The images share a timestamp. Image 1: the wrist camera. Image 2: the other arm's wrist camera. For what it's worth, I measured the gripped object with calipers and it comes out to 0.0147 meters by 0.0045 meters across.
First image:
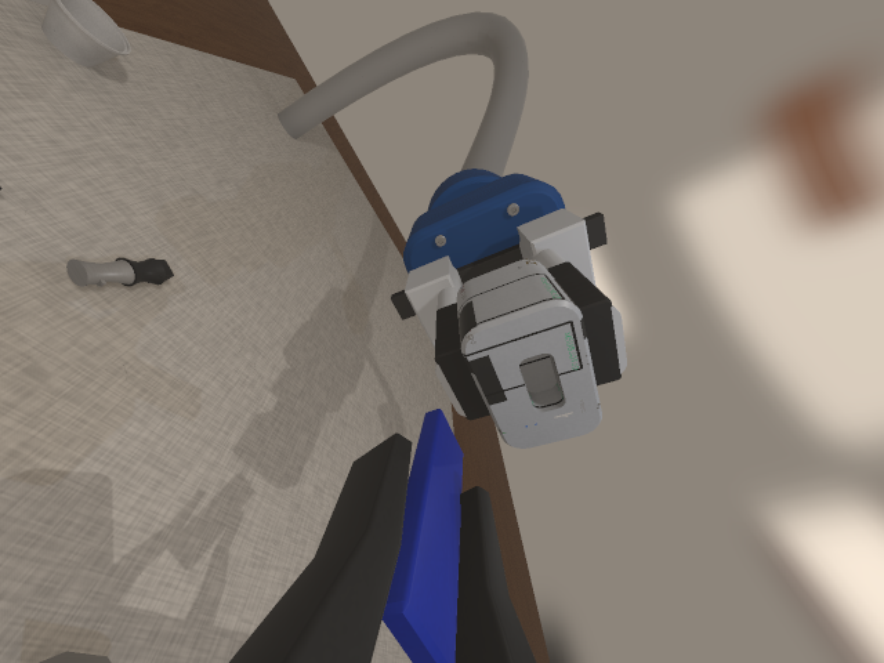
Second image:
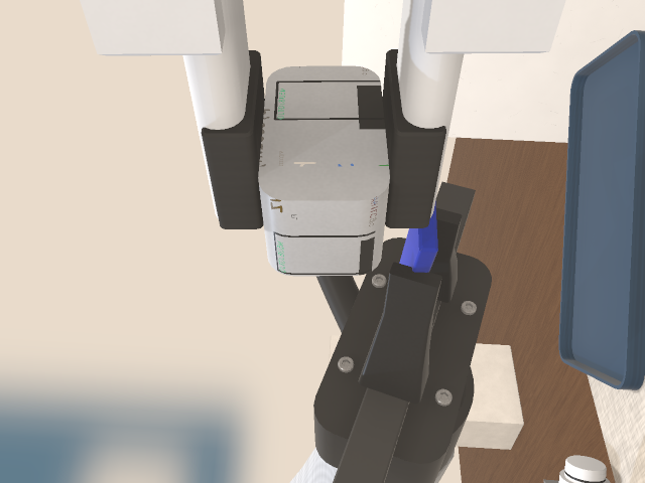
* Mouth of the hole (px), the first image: [543, 384]
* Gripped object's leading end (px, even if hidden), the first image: [444, 432]
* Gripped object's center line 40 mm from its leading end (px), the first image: [416, 638]
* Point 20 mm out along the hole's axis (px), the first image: [576, 463]
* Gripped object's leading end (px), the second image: [427, 223]
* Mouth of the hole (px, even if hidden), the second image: [318, 204]
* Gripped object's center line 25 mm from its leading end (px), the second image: [414, 262]
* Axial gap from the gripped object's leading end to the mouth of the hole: 2 mm
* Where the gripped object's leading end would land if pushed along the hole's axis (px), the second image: [429, 217]
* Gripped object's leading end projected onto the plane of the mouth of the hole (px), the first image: [444, 425]
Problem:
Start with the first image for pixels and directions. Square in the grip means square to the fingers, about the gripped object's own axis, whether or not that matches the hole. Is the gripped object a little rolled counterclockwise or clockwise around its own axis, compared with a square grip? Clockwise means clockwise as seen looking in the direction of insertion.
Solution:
Clockwise
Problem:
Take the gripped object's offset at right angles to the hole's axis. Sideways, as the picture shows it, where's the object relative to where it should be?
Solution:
Too far left
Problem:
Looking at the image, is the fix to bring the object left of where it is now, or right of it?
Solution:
The fix is to bring it right.
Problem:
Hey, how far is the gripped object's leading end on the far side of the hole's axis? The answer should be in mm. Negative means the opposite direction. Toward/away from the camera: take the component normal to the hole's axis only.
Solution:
9
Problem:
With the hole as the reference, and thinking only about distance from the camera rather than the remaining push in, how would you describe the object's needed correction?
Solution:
Closer to the camera
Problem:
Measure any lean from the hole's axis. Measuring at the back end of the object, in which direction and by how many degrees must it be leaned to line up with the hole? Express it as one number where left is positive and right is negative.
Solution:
-2°
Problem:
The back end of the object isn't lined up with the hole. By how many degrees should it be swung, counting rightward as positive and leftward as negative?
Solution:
+2°
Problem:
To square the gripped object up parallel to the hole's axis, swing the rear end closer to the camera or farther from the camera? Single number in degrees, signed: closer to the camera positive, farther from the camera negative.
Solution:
-14
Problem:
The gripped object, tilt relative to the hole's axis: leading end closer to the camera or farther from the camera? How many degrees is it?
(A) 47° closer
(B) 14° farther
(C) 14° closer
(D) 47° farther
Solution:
B
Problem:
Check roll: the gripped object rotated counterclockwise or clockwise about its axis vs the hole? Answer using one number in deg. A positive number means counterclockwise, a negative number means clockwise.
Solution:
2
